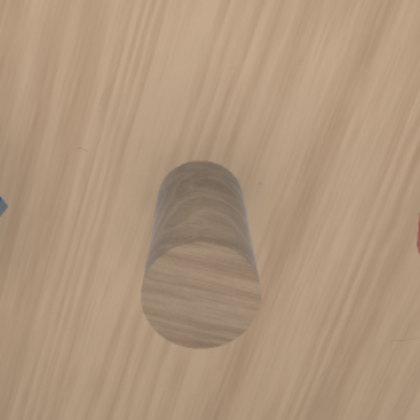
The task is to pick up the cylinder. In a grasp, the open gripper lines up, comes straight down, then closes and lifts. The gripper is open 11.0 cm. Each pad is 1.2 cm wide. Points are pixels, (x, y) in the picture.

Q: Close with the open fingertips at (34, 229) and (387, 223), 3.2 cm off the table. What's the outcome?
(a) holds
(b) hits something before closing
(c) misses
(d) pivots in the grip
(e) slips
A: a
